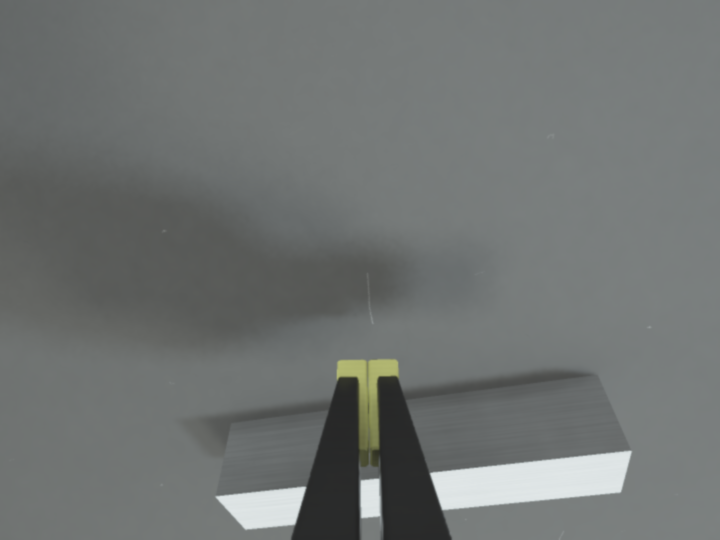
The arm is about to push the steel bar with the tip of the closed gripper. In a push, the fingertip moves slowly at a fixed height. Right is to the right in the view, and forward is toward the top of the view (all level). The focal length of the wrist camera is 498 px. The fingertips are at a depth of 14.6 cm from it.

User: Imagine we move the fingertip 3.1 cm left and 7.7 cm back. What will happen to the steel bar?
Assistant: It slides, and turns counterclockwise by about 15° (seen from above).

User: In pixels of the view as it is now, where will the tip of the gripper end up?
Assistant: [287, 490]
